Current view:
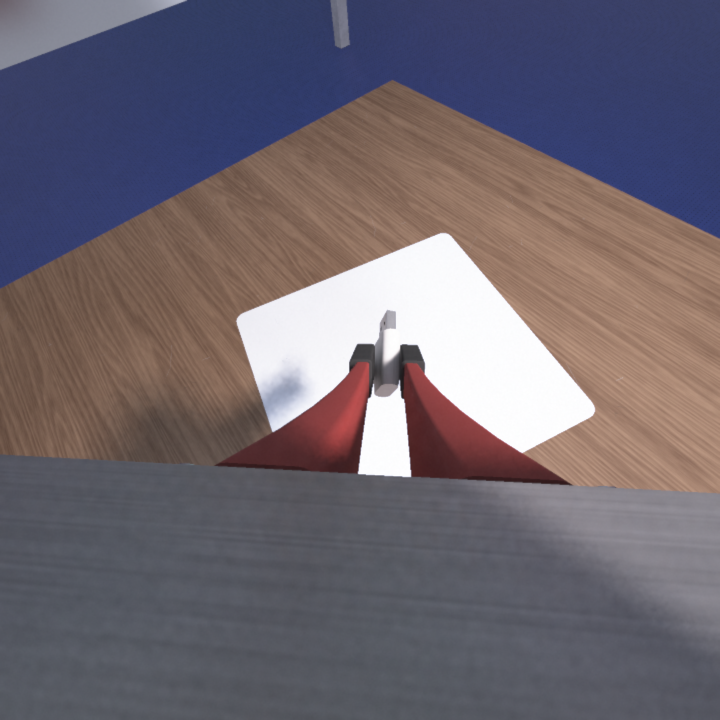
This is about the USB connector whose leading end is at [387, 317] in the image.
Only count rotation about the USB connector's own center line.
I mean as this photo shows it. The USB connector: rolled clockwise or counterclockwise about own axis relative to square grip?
clockwise
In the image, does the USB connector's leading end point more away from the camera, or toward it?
away
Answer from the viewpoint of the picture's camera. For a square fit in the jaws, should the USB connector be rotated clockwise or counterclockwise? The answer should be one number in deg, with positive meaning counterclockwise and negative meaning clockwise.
18
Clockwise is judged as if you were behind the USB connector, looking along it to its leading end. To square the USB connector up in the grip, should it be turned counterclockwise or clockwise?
counterclockwise
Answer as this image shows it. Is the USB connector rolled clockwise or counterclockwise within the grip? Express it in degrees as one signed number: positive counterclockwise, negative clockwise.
-18
